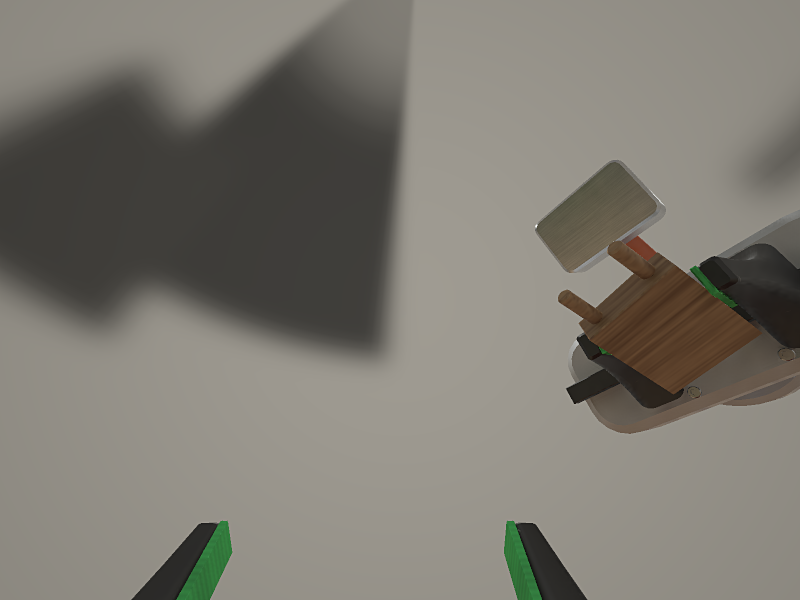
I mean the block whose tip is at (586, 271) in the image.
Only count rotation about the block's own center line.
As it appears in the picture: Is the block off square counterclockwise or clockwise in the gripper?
counterclockwise
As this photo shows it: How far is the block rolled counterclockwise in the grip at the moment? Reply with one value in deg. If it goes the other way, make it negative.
+11
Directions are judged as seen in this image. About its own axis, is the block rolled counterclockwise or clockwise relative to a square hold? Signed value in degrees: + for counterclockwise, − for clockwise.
+11
